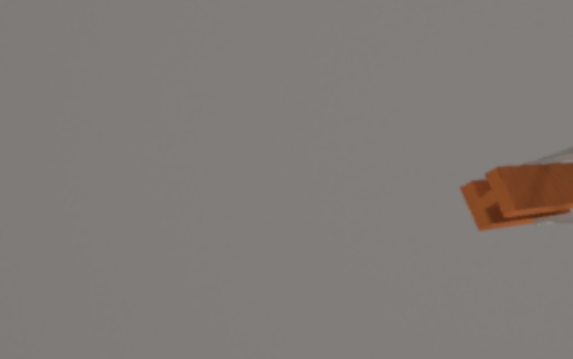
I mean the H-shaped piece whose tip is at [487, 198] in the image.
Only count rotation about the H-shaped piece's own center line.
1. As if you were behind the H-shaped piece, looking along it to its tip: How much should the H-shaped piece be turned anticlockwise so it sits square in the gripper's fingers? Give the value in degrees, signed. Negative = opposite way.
16
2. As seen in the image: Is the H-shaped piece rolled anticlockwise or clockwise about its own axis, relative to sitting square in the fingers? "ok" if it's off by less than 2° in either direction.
Anticlockwise
